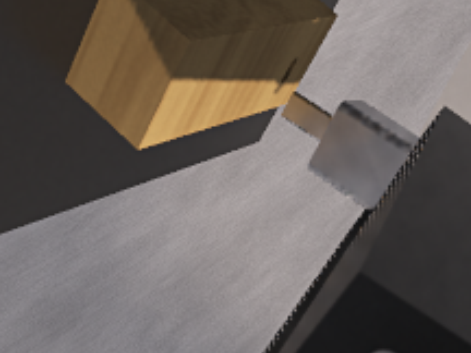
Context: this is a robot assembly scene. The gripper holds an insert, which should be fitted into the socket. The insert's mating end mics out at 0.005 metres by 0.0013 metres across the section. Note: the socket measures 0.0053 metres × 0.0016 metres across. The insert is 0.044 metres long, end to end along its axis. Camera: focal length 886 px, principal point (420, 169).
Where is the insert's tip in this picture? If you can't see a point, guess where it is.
(288, 103)

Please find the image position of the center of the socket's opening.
(289, 70)

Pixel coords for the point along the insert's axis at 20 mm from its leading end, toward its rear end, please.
(383, 166)

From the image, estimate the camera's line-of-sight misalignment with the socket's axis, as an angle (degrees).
68 degrees

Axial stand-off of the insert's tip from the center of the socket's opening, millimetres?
3.4 mm

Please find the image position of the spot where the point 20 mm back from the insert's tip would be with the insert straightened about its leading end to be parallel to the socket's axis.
(375, 180)

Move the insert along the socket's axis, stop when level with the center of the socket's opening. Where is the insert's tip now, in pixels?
(274, 91)

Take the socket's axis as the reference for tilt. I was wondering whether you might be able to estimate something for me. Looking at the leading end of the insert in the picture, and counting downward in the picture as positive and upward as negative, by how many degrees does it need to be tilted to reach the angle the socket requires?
-7°

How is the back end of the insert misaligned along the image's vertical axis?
Tilted up

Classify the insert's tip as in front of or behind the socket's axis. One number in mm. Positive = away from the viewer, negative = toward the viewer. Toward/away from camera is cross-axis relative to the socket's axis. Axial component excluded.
0.9

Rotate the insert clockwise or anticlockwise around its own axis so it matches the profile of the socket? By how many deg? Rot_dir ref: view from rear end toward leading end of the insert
Unclear from this view: probably between 14 degrees clockwise and 20 degrees anticlockwise. A closer look or another angle would help.

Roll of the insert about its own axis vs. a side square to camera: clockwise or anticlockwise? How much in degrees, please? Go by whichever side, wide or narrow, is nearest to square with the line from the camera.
Can't tell exactly from this view: probably between 5 degrees anticlockwise and 39 degrees anticlockwise. A closer look or another angle would help.

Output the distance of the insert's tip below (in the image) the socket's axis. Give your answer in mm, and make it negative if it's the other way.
4.3

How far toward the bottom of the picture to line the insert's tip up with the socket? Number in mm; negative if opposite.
-4.3

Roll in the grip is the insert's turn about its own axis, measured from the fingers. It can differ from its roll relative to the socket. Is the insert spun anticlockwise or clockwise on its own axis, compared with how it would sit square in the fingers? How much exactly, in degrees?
Unclear from this view: somewhere between 14 degrees clockwise and 20 degrees anticlockwise. I'd look again from closer, or from another side.

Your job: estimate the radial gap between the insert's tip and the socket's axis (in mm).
4.4 mm
